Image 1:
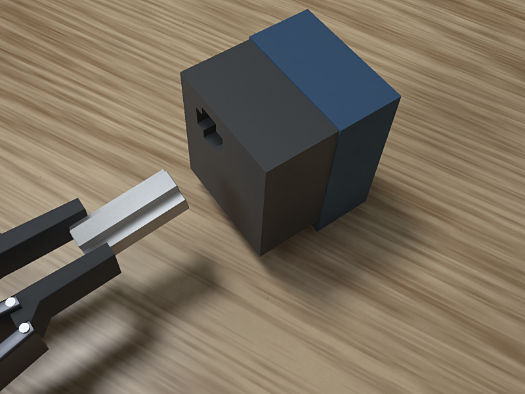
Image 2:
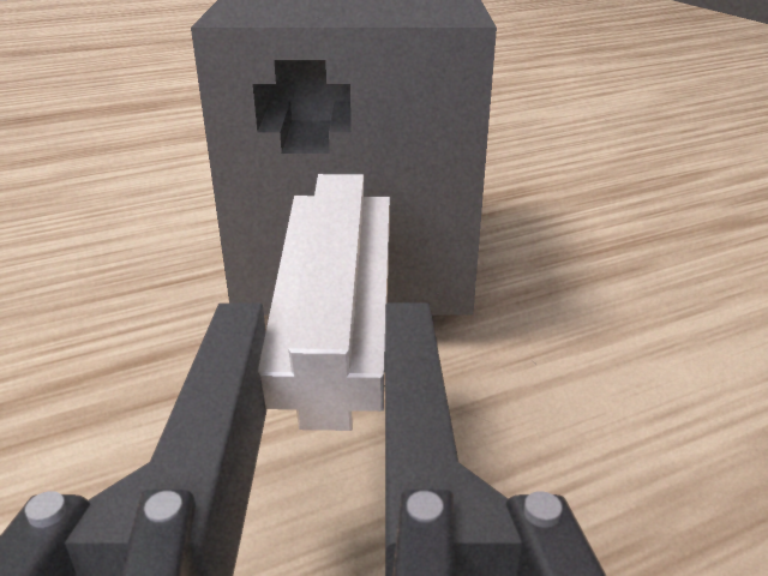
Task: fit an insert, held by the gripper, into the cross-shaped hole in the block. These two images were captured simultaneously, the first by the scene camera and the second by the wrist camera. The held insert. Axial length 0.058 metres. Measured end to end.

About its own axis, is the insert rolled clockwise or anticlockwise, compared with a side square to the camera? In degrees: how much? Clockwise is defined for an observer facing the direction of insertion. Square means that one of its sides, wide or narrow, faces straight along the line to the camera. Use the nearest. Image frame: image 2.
7.6 degrees anticlockwise
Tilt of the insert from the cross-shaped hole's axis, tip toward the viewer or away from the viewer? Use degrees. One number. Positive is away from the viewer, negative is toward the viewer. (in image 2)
-8.8
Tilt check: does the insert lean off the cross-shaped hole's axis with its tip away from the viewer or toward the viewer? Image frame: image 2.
Toward
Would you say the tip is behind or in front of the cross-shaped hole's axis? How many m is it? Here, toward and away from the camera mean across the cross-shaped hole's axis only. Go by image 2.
0.0138 m behind
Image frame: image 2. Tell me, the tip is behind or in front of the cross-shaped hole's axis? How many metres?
0.0138 m behind
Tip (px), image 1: (176,188)
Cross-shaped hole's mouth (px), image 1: (209,130)
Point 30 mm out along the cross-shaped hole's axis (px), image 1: (160,156)
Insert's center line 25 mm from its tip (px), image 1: (136,213)
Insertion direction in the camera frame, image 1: [0.81, -0.48, 0.34]
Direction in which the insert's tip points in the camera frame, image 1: [0.82, -0.53, 0.19]
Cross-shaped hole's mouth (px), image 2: (302,108)
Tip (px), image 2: (342,213)
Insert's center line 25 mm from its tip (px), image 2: (335,278)
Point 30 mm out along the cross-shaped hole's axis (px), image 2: (290,150)
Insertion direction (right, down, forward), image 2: [0.00, -0.54, 0.84]
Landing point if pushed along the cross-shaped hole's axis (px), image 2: (347,166)
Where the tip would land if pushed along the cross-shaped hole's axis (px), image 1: (222,163)
